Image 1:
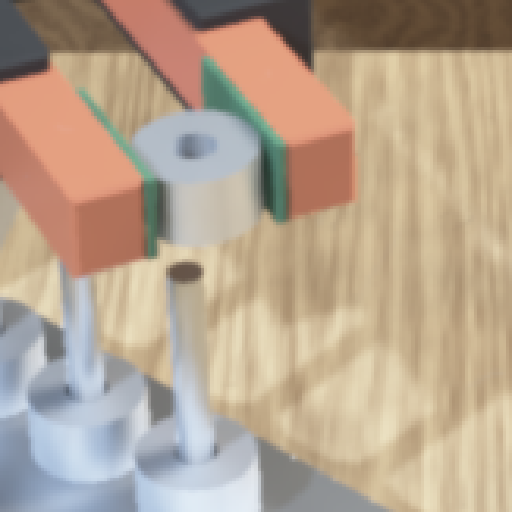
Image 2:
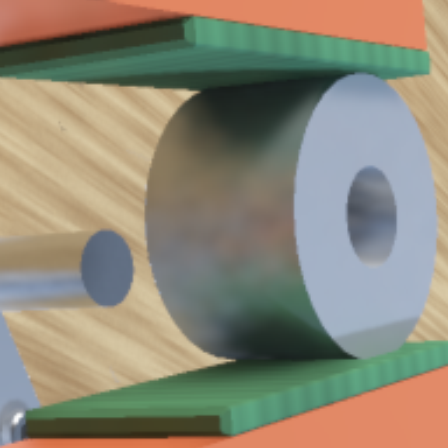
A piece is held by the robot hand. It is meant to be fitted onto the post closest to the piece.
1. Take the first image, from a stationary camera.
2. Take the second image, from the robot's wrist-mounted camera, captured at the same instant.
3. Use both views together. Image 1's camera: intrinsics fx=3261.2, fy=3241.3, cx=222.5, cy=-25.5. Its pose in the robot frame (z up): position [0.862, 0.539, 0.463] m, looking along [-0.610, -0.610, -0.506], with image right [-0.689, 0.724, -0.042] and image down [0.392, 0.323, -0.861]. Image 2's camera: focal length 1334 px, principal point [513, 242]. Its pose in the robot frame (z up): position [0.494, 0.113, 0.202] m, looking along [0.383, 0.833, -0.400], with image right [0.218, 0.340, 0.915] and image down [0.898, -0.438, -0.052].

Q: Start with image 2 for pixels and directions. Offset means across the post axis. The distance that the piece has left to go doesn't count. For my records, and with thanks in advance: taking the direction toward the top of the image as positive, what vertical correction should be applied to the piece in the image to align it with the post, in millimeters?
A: -3.2 mm

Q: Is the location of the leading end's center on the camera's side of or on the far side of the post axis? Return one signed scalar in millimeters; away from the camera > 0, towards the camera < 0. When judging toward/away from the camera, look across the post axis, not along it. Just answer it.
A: 0.4

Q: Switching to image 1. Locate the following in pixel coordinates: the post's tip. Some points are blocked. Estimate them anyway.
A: [185, 272]

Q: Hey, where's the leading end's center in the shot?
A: [199, 209]

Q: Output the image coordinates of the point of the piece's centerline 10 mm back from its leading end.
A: [195, 163]

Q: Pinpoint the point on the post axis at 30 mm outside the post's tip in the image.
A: [176, 132]

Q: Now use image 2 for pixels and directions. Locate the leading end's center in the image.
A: [230, 222]

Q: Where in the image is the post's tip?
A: [107, 268]

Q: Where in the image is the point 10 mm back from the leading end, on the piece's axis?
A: [333, 218]

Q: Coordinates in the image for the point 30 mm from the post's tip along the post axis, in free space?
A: [411, 251]

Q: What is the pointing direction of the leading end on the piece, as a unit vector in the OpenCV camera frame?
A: [-0.92, 0.03, 0.40]

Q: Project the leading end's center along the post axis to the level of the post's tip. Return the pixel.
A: [108, 231]

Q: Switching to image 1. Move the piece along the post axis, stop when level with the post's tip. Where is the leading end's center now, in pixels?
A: [202, 268]

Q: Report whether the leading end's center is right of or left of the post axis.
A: right

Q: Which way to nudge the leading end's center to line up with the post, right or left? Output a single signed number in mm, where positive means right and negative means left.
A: -3.2
